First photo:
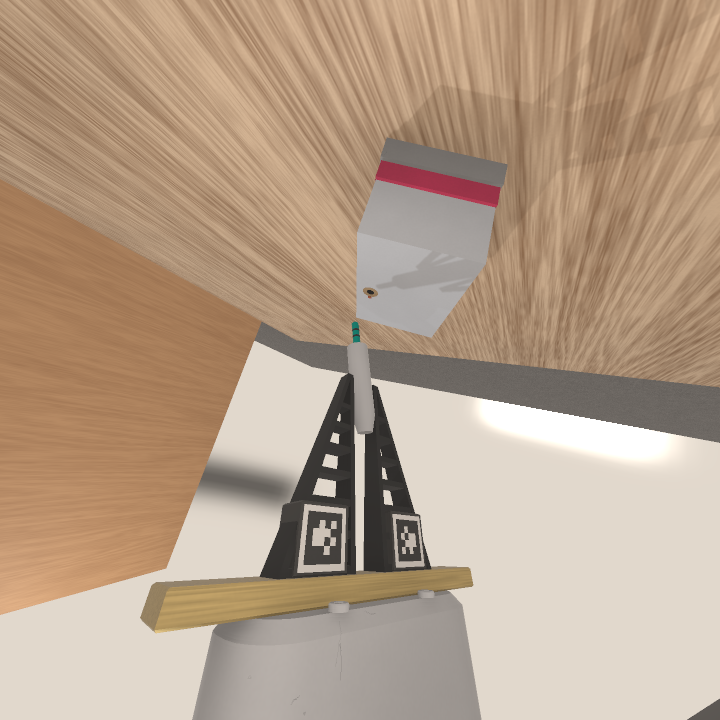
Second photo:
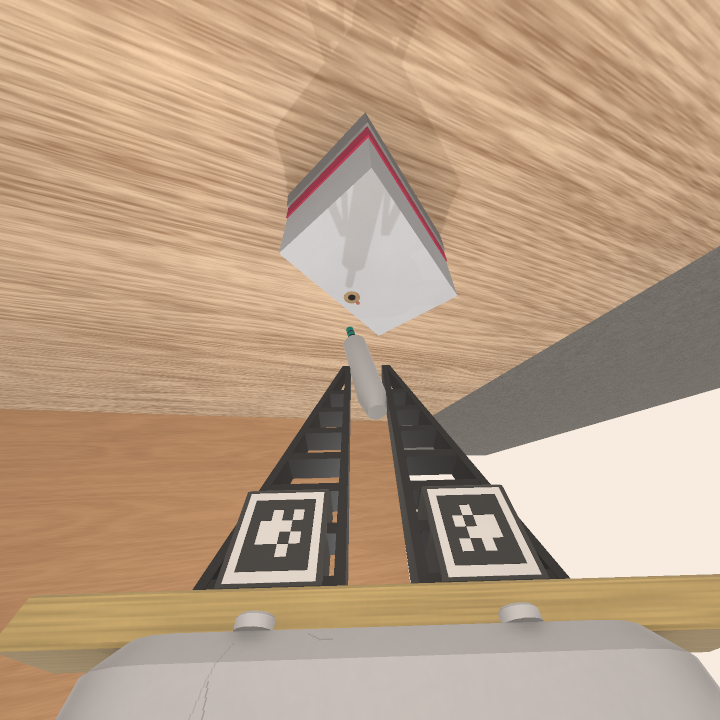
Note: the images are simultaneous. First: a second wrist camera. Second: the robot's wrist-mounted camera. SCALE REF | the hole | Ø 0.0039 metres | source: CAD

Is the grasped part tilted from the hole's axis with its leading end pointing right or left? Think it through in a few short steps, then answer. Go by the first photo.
Leading end at [355, 323]
50 mm back along its center line: [364, 422]
If it were straight, that would be at [323, 421]
The difference has a component of 37.8 px right
At about 2.31 px/mm, that's 37.8 / 2.31 = 16.4 mm
Its tail end leans asin(16.4 / 50) = 19° that way, so its leading end points left
Final answer: Left
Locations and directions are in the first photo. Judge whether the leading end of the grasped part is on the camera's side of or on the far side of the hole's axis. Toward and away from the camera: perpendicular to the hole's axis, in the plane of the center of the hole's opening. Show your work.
The first photo: leading end at [355, 323], hole at [370, 292]
The second photo: leading end at [349, 329], hole at [351, 297]
Let g be the gap along the axis, d the offset away from the first photo's camera, and s the offset to the right in the first photo
s ≈ -2.7 mm
In the first photo it looks 16.5 mm out along the axis: 0.86 g + 0.51 d + 0.01 s = 16.5
In the second photo it looks -1.3 mm across the axis (right is positive): 0.55 d + 0.84 s = -1.3
Solving: g = 18.2 mm, d = 1.8 mm
Final answer: Far side
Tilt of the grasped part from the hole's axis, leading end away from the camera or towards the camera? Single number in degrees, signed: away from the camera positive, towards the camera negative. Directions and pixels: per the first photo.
12
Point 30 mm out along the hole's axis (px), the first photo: [354, 344]
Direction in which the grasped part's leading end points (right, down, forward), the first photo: [-0.08, -0.89, 0.44]
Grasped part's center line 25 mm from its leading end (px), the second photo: [359, 358]
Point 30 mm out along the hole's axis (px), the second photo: [352, 345]
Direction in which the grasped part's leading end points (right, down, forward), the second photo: [-0.19, -0.57, 0.80]
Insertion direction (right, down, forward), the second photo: [-0.02, -0.83, 0.56]
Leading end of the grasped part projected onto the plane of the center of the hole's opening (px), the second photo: [349, 301]
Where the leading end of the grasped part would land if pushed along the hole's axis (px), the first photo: [364, 292]
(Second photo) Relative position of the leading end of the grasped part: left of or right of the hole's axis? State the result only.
Left
